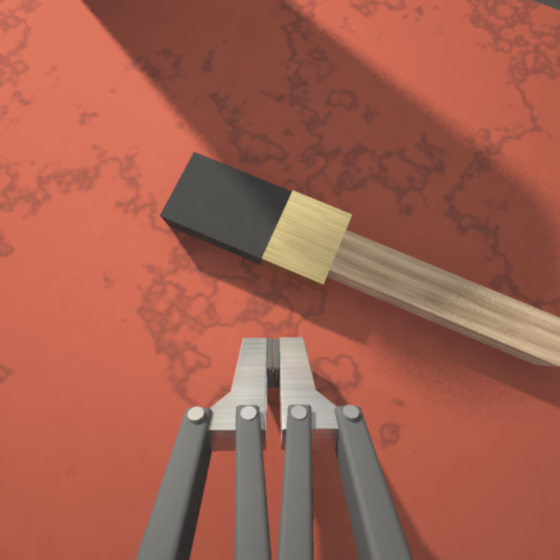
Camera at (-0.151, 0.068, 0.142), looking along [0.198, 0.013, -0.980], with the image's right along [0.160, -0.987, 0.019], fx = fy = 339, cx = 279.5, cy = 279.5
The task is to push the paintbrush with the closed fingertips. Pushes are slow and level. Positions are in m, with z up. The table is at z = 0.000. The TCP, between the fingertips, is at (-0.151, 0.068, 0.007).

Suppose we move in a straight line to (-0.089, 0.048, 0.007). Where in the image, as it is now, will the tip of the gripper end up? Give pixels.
(342, 208)

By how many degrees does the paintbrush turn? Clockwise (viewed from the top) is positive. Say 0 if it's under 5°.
24
